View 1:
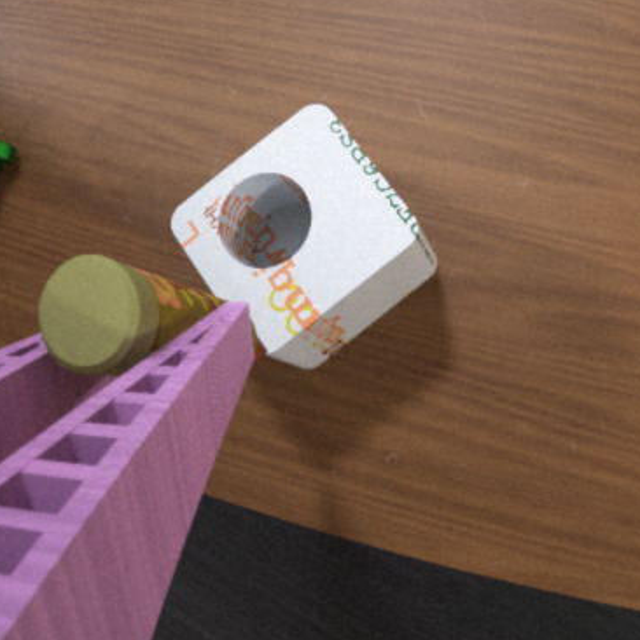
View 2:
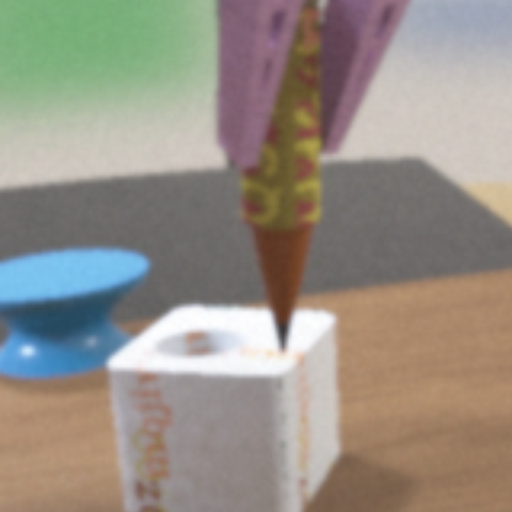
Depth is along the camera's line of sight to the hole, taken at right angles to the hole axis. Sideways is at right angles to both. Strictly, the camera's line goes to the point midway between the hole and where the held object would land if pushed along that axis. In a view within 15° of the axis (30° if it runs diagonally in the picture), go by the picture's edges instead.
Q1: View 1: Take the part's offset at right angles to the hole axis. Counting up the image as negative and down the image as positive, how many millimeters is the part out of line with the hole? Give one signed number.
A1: +26.4 mm
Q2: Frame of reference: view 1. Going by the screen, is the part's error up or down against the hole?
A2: The error is down on the screen.
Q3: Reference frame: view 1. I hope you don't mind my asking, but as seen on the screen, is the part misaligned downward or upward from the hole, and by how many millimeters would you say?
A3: Downward, 26.4 mm
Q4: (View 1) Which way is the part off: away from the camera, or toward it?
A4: toward
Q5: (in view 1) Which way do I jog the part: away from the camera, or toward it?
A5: away
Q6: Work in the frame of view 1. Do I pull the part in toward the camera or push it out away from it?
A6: Push it out away from the camera, 19.0 mm.
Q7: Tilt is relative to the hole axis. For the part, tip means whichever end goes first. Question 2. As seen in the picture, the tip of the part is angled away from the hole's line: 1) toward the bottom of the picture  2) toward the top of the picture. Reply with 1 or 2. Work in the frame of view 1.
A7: 2
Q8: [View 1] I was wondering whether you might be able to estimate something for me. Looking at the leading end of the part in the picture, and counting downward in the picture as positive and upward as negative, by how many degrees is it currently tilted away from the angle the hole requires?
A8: -2.6°
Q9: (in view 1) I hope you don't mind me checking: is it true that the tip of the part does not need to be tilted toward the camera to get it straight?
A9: No
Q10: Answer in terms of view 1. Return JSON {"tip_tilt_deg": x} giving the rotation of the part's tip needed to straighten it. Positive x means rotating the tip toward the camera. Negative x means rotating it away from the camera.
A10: {"tip_tilt_deg": 1.9}
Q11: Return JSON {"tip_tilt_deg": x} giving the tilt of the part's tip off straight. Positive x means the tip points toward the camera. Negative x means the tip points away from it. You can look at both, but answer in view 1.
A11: {"tip_tilt_deg": -1.9}
